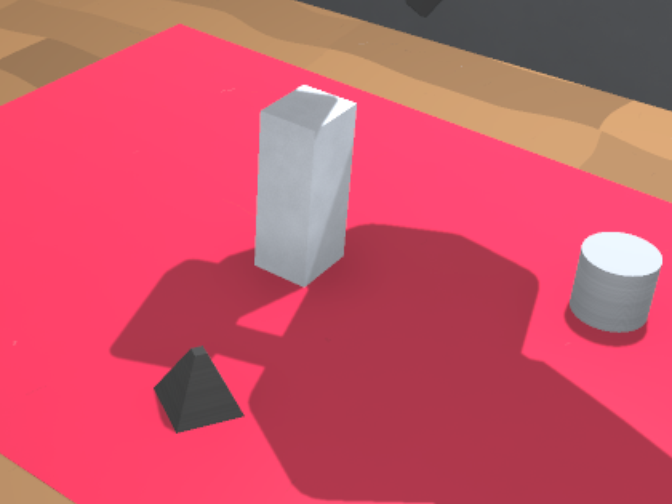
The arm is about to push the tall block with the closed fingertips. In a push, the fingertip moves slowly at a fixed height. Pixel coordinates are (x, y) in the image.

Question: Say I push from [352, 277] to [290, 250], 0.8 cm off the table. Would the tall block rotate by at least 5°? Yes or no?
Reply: Yes
